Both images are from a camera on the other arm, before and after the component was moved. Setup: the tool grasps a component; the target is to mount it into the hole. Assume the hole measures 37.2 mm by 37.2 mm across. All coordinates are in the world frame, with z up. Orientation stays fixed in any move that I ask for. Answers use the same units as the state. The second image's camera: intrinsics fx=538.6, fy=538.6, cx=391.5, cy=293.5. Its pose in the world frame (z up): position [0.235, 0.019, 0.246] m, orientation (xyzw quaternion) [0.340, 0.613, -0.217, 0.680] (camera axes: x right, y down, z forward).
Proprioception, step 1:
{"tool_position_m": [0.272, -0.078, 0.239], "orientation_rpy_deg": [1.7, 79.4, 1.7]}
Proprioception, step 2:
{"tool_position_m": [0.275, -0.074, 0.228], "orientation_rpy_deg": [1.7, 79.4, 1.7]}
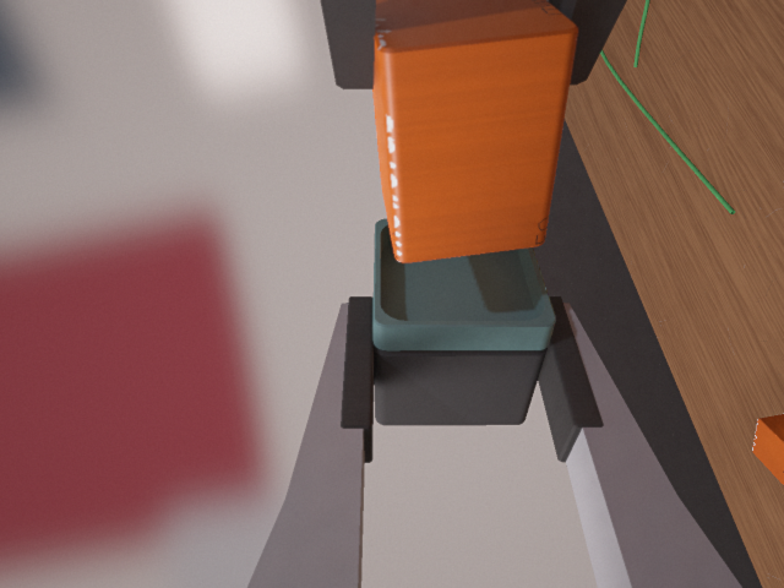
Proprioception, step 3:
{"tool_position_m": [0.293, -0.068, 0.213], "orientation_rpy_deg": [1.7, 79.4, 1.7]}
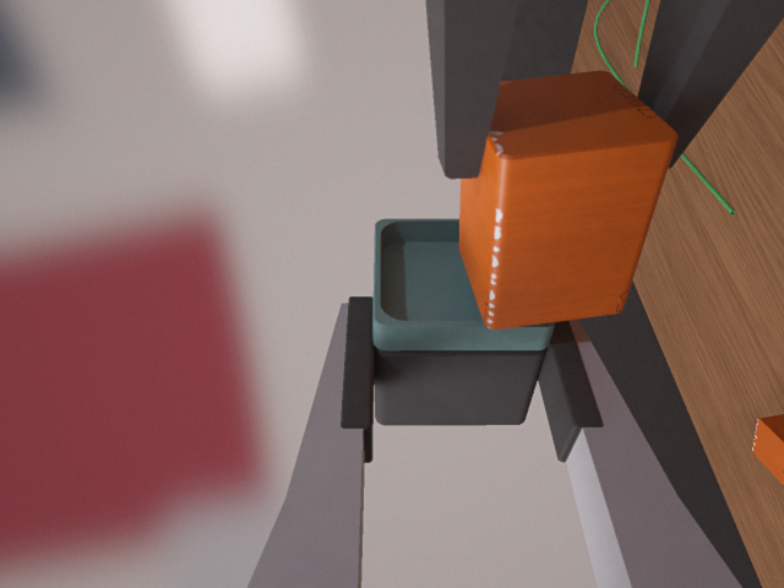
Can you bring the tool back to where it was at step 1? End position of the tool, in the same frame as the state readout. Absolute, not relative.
[0.272, -0.078, 0.239]
